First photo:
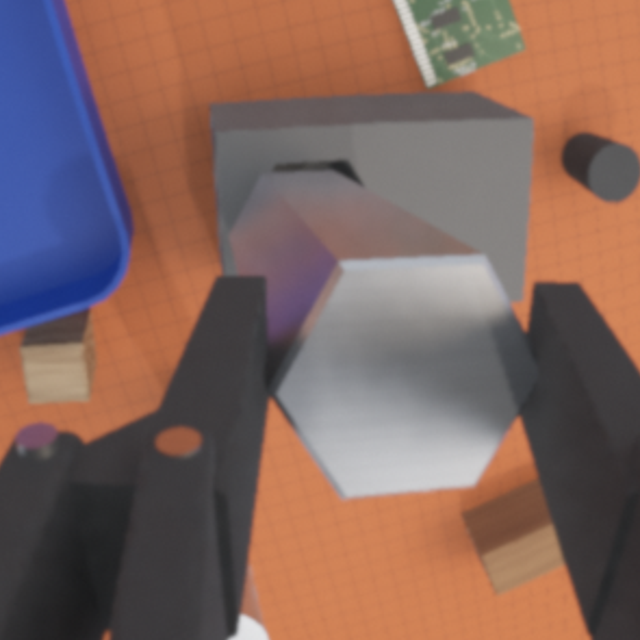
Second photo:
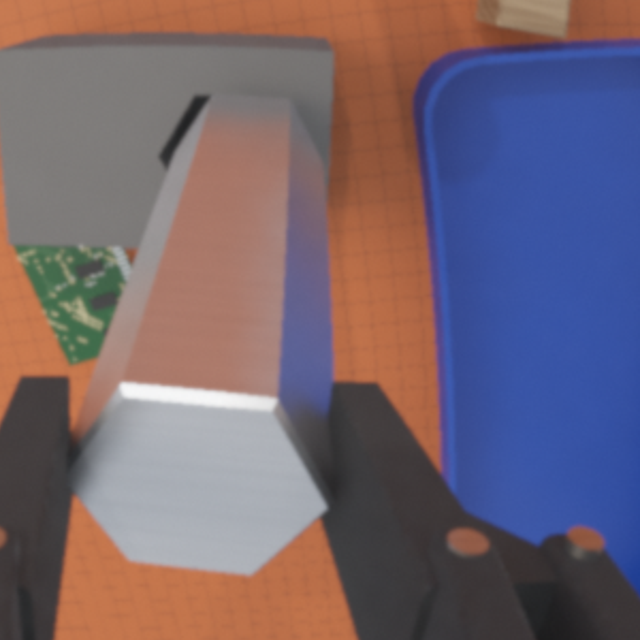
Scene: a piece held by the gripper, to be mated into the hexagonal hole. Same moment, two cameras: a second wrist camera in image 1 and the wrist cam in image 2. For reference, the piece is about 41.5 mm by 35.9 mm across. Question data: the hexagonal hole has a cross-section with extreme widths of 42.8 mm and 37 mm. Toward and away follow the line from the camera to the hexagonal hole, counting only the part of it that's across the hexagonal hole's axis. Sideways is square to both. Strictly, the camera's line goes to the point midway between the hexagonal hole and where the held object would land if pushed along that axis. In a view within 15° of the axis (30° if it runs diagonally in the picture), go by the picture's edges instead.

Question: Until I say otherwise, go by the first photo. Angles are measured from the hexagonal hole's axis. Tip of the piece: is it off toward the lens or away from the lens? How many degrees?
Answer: Away from the lens, 8°
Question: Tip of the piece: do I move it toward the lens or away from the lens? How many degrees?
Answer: Toward the lens, 8°
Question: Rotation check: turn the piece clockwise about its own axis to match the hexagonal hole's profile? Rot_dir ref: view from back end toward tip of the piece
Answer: no
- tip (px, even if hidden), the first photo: [298, 231]
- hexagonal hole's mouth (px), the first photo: [313, 221]
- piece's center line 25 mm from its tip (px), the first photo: [310, 246]
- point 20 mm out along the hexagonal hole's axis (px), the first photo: [324, 242]
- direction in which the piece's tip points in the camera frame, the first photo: [-0.15, -0.28, 0.95]
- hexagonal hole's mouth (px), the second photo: [232, 159]
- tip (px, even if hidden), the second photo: [249, 155]
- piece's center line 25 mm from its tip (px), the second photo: [244, 190]
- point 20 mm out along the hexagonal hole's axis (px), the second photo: [226, 175]
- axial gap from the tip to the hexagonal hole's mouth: 0.27 cm
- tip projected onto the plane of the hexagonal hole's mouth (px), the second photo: [249, 153]
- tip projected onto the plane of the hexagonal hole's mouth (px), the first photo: [297, 229]
